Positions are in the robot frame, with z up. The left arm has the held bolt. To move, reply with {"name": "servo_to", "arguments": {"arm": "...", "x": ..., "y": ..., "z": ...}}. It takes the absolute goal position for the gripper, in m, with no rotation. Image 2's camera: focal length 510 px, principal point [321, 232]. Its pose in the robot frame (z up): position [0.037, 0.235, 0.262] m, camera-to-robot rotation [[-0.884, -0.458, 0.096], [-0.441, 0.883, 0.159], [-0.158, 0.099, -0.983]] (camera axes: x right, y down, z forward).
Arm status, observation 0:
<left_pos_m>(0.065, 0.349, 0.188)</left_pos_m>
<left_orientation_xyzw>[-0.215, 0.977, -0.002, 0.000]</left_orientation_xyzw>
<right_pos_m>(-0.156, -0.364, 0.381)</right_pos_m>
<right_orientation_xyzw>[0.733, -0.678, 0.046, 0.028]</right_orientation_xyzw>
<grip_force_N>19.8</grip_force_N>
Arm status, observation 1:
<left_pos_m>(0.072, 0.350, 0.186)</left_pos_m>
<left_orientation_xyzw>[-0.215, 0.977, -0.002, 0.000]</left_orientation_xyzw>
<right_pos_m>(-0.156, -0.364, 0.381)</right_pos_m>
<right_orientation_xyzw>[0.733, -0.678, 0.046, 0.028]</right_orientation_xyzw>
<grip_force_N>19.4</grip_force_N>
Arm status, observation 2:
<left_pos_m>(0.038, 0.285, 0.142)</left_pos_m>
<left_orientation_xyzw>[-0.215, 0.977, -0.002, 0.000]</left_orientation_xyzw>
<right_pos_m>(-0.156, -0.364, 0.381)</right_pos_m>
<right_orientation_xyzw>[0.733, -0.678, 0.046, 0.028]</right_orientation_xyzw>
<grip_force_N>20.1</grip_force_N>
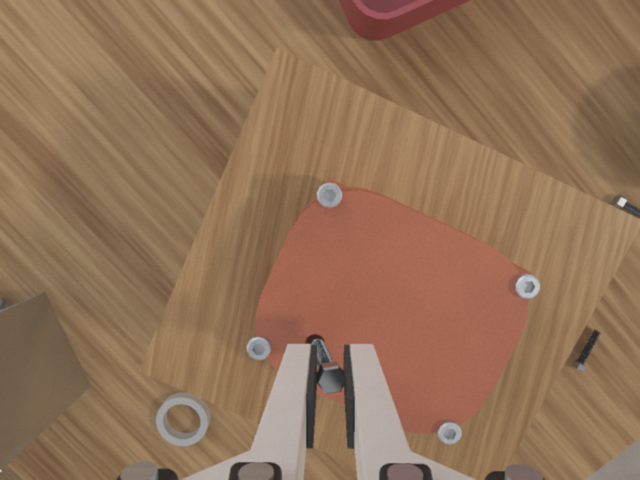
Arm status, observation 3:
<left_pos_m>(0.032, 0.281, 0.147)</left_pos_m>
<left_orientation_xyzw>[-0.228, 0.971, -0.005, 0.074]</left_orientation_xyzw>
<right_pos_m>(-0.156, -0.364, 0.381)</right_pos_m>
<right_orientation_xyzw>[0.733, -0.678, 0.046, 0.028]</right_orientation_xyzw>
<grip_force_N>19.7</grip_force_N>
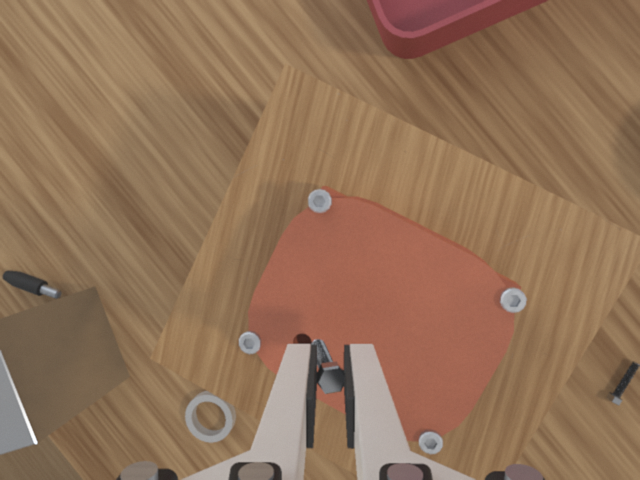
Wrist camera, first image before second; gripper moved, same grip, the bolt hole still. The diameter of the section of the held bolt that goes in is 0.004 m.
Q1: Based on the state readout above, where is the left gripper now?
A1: (0.032, 0.281, 0.147)
